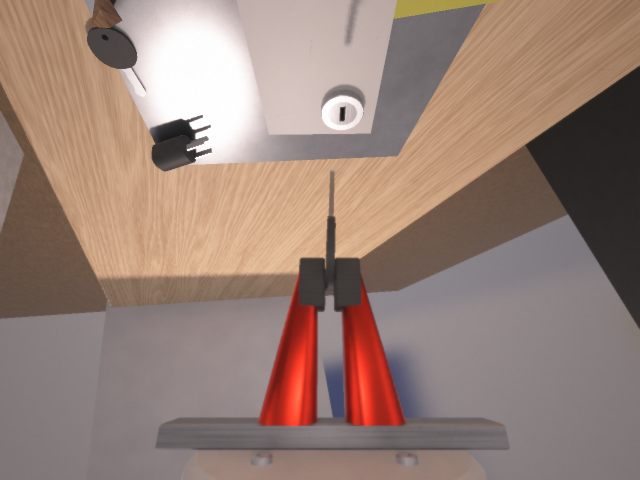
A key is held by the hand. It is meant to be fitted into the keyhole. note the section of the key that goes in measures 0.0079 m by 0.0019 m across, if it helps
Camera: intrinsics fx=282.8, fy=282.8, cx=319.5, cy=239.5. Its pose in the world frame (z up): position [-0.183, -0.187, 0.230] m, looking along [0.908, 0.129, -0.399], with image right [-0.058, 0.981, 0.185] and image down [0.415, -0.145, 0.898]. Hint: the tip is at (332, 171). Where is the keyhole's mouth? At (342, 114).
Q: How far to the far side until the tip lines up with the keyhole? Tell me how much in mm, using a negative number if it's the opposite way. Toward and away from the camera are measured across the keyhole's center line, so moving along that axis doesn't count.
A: 0.8

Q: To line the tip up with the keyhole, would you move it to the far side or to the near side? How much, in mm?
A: far side, 0.8 mm

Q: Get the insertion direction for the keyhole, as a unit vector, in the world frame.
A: [-0.01, 0.18, -0.98]

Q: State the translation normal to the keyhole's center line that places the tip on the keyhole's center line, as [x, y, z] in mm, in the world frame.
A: [0.1, 5.5, 1.0]

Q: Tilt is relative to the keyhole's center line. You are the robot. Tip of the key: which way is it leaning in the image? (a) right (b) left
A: a

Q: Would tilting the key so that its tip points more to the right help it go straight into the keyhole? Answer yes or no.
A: no

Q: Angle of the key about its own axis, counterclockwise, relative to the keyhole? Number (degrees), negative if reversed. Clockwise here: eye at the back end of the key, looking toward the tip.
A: -1
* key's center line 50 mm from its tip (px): (328, 285)
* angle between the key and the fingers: 2°
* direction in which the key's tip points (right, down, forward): [0.04, -0.91, 0.40]
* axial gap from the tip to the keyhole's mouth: 34.2 mm
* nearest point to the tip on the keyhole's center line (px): (344, 172)
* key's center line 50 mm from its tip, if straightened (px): (334, 285)
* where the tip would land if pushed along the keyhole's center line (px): (330, 113)
